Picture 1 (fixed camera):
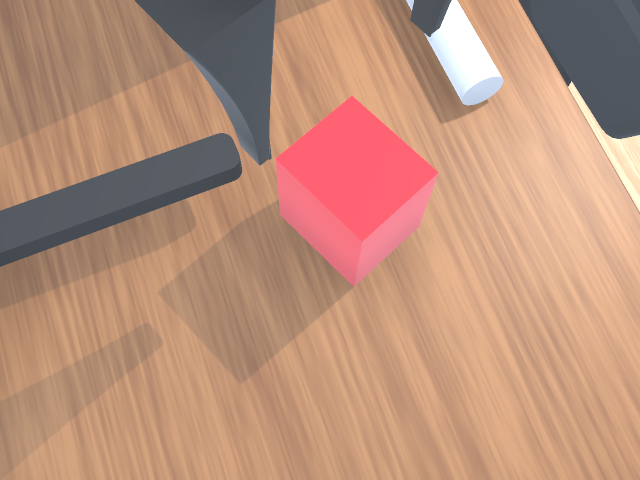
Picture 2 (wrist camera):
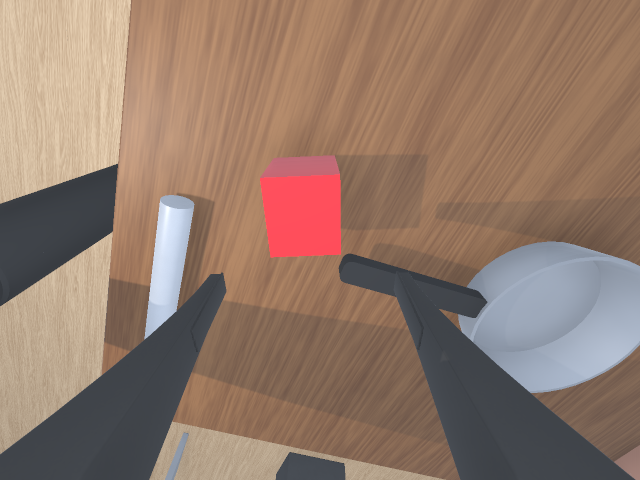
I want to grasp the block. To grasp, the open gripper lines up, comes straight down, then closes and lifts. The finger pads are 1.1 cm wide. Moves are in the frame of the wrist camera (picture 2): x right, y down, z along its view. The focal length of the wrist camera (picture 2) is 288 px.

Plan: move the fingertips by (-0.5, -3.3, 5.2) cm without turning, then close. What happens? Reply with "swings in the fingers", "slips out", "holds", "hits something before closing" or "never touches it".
never touches it

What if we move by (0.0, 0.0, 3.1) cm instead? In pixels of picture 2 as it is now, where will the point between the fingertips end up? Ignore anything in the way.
(311, 273)

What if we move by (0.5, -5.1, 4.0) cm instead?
(319, 191)

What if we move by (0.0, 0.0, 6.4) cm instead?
(313, 268)

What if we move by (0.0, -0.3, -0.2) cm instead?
(309, 274)
